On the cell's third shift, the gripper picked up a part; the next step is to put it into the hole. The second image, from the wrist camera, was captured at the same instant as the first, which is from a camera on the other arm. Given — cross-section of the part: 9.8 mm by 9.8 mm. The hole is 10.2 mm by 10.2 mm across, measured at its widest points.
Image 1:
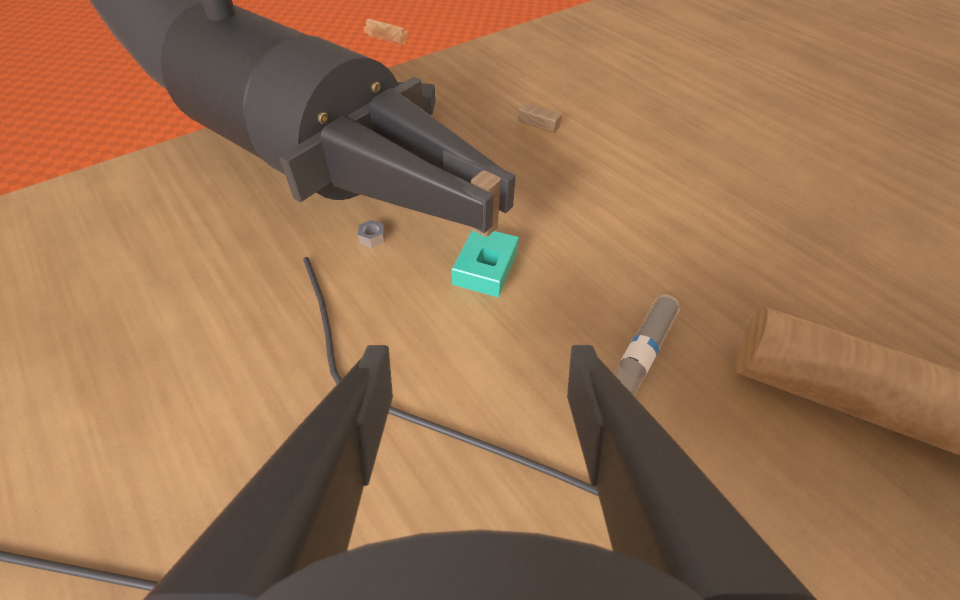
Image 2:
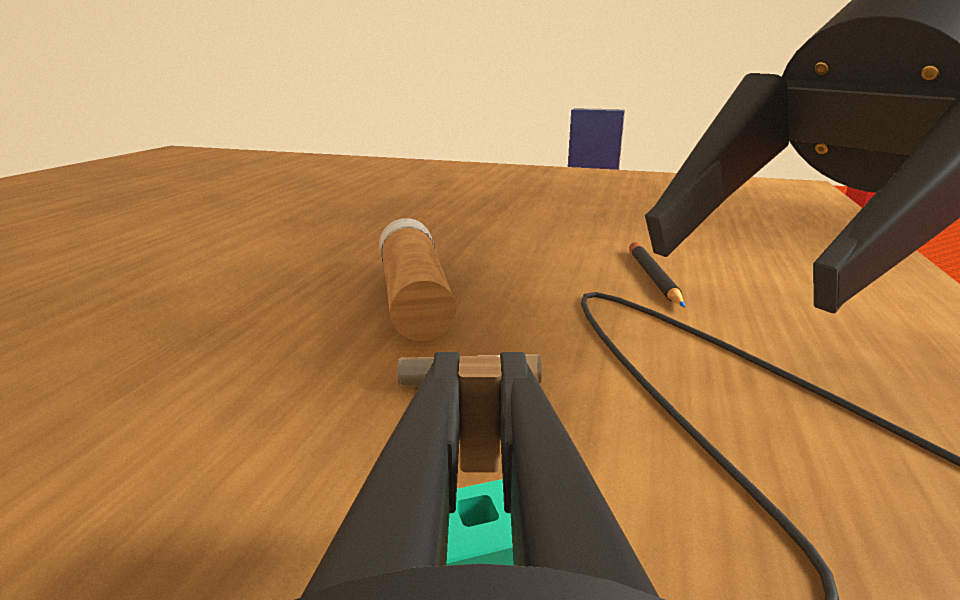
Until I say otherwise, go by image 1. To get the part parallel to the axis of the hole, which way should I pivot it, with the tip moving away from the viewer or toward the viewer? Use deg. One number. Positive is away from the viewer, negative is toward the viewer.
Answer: 0
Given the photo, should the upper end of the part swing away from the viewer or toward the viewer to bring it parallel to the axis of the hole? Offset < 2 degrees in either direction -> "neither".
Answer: neither
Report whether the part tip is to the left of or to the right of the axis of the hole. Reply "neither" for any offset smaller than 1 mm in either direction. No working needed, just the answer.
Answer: left
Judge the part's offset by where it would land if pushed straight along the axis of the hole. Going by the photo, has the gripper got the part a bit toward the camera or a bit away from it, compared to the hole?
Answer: A bit away from the camera, 1 mm.
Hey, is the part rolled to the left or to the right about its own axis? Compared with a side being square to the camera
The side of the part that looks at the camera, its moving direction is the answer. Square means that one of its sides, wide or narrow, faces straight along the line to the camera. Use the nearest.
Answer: left
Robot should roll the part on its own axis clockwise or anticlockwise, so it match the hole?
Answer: anticlockwise
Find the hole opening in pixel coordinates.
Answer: (488, 256)
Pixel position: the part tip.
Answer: (484, 227)
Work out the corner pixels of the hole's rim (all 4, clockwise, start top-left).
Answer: (482, 247), (501, 252), (495, 266), (475, 261)
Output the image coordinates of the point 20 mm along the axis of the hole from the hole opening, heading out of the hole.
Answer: (489, 226)
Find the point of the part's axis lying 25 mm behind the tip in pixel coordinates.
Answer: (485, 183)
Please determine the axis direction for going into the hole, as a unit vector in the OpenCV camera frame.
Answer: [-0.02, 0.62, 0.78]
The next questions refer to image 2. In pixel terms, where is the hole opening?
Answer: (477, 510)
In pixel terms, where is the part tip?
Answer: (479, 459)
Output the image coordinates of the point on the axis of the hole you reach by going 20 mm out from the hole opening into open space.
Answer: (477, 449)
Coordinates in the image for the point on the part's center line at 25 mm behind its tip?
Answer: (479, 373)
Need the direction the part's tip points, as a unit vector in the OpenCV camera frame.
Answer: [0.00, 0.92, 0.40]
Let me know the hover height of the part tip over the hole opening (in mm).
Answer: 19 mm
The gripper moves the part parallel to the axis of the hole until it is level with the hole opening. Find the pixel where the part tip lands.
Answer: (479, 516)
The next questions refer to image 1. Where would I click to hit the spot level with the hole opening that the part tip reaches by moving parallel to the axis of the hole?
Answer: (483, 255)
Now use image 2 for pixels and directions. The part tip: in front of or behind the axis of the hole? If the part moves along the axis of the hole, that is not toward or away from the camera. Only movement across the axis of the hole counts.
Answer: in front
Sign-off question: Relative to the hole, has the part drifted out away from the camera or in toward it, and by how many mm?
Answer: In toward the camera, 2 mm
